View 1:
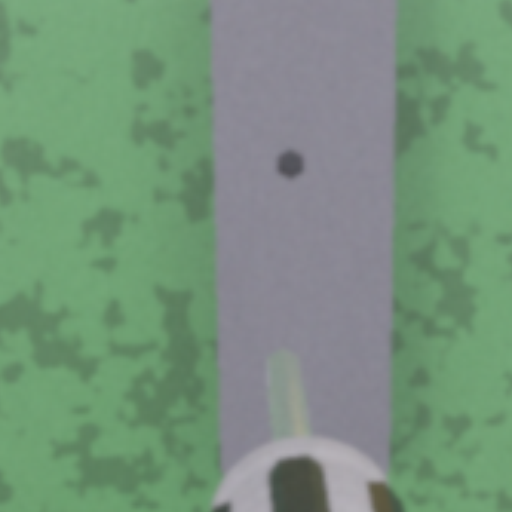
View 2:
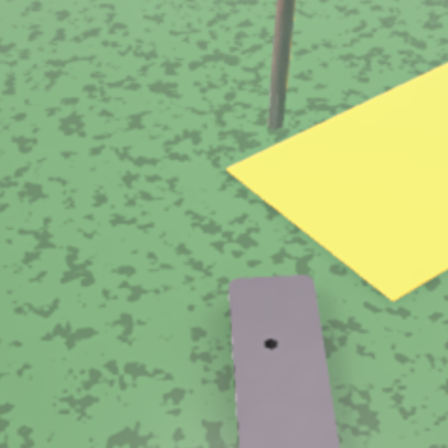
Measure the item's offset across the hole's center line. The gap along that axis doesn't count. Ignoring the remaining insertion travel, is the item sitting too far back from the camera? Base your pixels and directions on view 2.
No.
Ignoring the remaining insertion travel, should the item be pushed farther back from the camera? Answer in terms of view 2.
Yes.
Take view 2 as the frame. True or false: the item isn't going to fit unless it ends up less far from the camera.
False
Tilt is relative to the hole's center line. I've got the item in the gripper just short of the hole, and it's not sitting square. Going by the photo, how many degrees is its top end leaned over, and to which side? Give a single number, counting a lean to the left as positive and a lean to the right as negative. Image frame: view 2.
-4°
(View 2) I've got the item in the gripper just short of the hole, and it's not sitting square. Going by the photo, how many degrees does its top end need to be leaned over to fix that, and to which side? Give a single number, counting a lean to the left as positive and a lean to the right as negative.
4°
